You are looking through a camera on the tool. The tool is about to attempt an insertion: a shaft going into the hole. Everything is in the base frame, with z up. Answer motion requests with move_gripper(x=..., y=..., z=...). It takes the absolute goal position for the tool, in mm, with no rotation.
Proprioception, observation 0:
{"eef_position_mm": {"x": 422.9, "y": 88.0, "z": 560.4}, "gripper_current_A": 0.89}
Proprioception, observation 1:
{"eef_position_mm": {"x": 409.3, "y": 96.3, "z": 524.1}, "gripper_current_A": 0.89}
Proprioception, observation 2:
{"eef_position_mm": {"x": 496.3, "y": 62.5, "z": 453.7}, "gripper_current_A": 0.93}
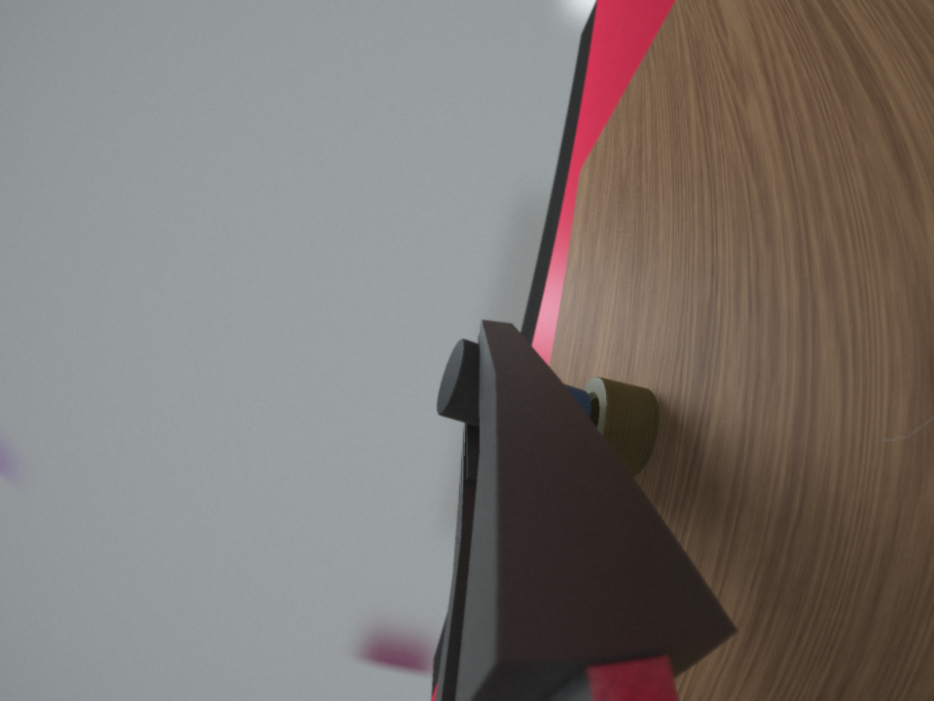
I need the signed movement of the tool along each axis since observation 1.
{"x": 87.0, "y": -33.8, "z": -70.4}
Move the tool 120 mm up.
move_gripper(x=496.3, y=62.5, z=573.7)
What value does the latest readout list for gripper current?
0.93 A
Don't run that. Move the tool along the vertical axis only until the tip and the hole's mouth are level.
move_gripper(x=496.3, y=62.5, z=447.7)
